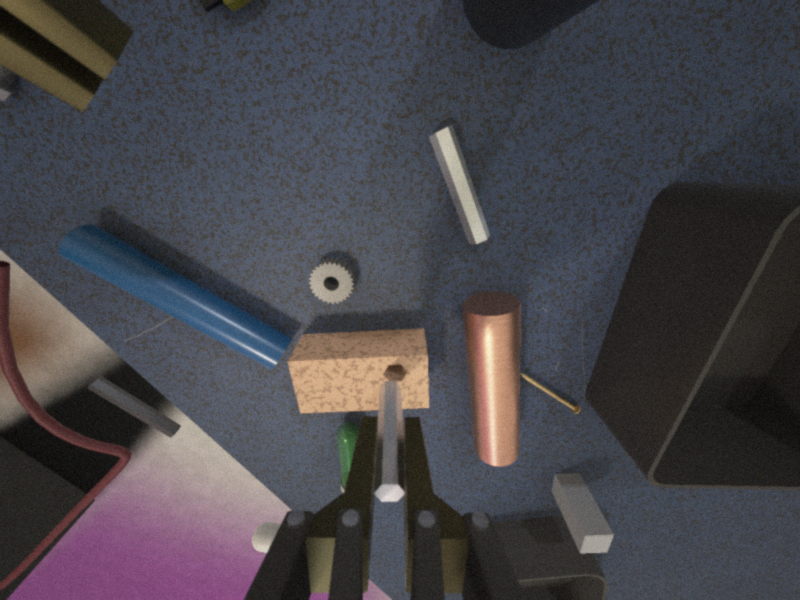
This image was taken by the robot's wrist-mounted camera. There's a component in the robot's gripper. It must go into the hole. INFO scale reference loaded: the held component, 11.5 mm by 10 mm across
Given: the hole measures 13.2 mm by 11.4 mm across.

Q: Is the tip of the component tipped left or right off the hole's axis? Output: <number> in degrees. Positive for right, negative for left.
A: -2
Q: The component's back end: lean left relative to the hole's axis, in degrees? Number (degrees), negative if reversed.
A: -2
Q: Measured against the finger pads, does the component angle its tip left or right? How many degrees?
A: 1 degree left
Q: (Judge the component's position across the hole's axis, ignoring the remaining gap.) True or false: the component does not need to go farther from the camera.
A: True
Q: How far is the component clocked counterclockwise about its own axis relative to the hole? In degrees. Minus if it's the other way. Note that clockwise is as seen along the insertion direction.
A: -5
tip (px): (390, 388)
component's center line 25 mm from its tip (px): (390, 426)
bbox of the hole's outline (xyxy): [383, 365, 406, 382]
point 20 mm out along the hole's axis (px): (394, 399)
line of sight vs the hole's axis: 38 degrees
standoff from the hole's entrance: 8.9 mm
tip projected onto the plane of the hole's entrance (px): (390, 377)
